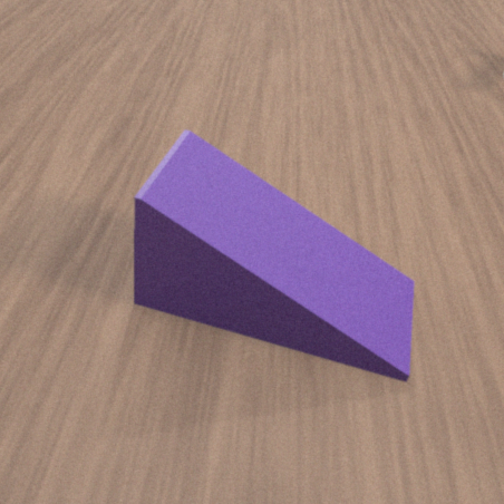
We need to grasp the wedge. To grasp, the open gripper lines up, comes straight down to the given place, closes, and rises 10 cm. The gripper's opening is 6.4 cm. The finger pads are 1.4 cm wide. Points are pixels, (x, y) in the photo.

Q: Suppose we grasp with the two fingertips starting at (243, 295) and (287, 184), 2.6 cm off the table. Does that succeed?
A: Yes
